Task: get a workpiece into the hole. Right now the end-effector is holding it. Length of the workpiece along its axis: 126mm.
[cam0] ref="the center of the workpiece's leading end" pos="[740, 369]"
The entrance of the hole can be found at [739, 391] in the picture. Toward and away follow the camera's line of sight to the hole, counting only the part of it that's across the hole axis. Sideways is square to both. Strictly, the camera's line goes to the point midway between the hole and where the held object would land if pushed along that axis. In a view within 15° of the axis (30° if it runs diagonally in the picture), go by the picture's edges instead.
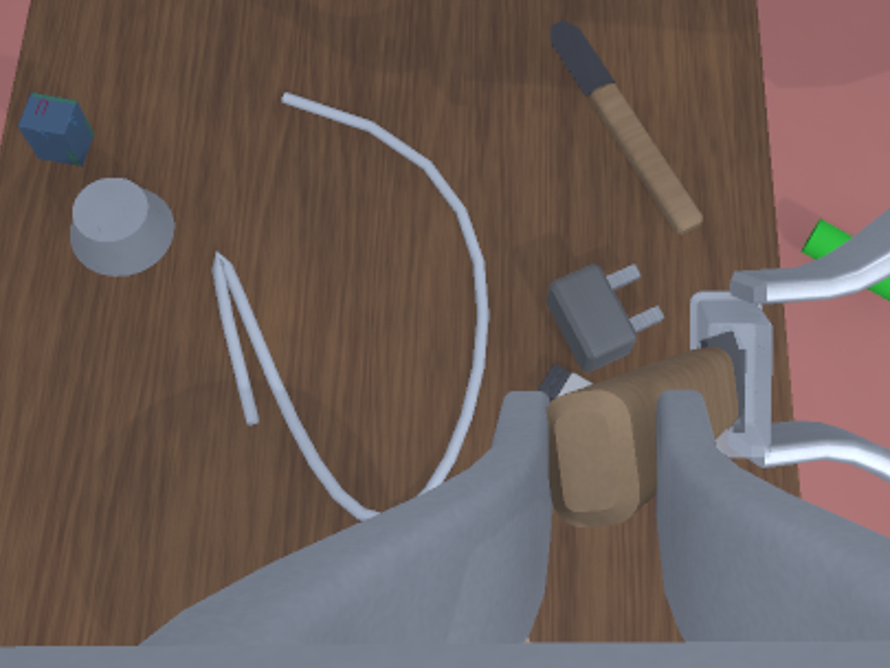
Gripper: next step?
Swing the workpiece's rear end 8.8° right and 14.7° to the far side, pivoting on its tip. Turn it 8.5° clockwise, as seen from its rear end. Move the workpiece 2.2 mm left and 4.6 mm to the far side. Then push it straight in.

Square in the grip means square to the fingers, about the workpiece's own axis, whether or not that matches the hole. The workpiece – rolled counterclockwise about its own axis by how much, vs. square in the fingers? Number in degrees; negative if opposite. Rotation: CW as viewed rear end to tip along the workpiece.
+7.3

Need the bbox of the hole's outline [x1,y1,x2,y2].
[733, 349, 745, 433]

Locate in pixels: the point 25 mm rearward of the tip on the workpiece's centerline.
[724, 379]

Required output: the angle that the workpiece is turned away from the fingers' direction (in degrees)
18.9

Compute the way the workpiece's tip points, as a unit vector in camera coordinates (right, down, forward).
[0.24, 0.03, 0.97]

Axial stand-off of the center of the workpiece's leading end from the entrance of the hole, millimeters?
1.2 mm

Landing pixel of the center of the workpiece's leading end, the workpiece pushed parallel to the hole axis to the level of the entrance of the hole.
[740, 368]

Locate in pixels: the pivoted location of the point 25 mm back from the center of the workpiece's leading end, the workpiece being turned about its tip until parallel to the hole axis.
[756, 402]
